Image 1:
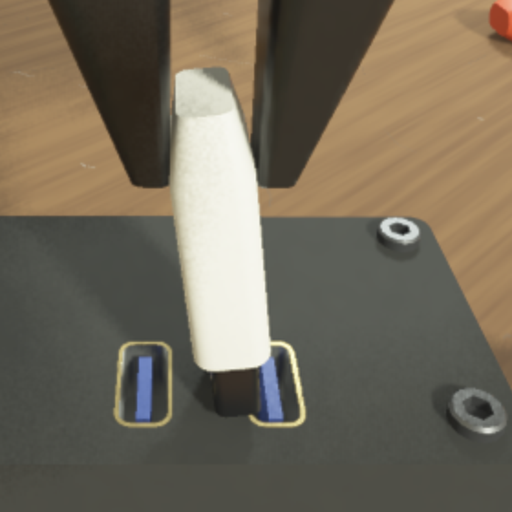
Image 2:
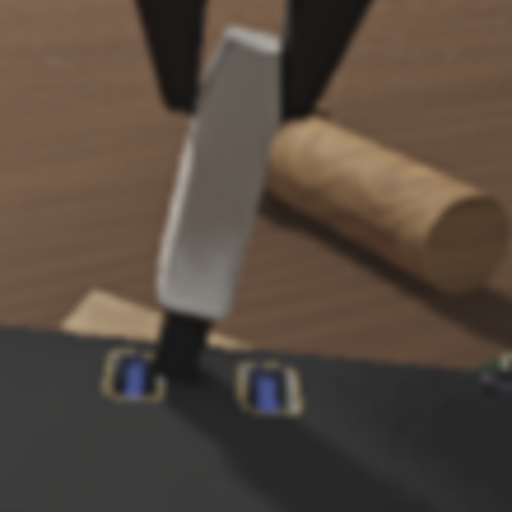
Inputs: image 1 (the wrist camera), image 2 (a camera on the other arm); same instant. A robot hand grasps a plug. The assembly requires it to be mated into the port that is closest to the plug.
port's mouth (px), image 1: (271, 381)
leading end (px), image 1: (235, 376)
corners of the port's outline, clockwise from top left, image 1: (243, 344), (288, 344), (303, 423), (253, 423)
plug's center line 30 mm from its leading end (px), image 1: (209, 143)
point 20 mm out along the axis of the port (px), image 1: (284, 236)
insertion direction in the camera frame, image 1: [-0.01, 0.89, 0.45]
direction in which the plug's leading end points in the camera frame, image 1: [0.11, 0.88, 0.45]
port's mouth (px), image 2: (135, 375)
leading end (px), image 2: (176, 362)
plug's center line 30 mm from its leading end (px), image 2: (240, 93)
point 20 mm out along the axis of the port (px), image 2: (150, 198)
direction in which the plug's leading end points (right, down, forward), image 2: [-0.17, 0.92, 0.36]
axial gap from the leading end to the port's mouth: 2 mm
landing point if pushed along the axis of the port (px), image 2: (174, 376)
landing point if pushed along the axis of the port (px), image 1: (234, 387)
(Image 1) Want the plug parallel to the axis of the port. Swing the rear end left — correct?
no
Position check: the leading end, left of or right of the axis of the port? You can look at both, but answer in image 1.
left
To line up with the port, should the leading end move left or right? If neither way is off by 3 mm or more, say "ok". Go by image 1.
right
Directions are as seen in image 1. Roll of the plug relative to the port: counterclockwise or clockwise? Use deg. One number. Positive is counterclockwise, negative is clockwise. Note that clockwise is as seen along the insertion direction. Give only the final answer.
0.0
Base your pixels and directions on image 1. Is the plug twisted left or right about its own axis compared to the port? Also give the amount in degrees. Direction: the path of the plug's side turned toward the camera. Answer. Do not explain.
0.0°
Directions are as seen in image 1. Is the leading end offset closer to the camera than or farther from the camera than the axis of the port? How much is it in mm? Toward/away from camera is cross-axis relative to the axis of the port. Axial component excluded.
closer, 2 mm
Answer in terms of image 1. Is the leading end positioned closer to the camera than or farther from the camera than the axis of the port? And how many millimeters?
closer, 2 mm
